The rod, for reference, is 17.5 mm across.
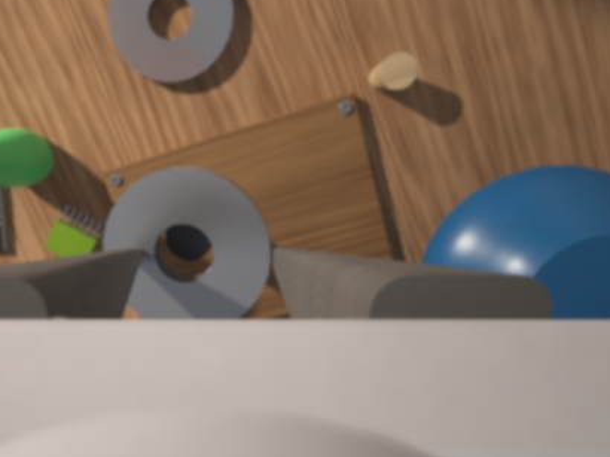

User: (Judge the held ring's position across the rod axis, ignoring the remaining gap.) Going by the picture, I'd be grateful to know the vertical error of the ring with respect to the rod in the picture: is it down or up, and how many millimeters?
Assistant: Down, 1.3 mm
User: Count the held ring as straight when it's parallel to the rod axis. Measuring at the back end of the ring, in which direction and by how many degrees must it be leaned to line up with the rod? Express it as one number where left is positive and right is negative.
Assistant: -6°
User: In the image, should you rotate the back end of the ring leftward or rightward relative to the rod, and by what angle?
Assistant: Rightward, 6°
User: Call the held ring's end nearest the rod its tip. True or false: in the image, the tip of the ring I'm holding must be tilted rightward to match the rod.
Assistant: False
